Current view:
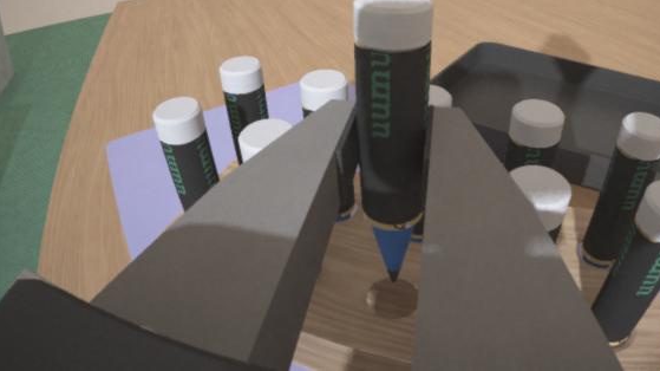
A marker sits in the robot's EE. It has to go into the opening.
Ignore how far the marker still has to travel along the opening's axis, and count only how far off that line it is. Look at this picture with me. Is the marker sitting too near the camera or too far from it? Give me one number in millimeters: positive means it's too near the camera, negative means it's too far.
-0.9 mm
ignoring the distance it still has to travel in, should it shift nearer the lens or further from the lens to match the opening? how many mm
nearer the lens, 0.9 mm
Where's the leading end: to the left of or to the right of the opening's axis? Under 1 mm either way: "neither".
neither
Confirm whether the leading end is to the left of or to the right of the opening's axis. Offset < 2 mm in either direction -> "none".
none
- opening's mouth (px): [393, 295]
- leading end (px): [393, 280]
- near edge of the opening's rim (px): [394, 317]
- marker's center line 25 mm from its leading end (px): [392, 232]
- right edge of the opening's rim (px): [420, 295]
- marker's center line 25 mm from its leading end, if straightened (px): [392, 232]
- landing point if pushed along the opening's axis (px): [394, 293]
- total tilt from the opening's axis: 0°
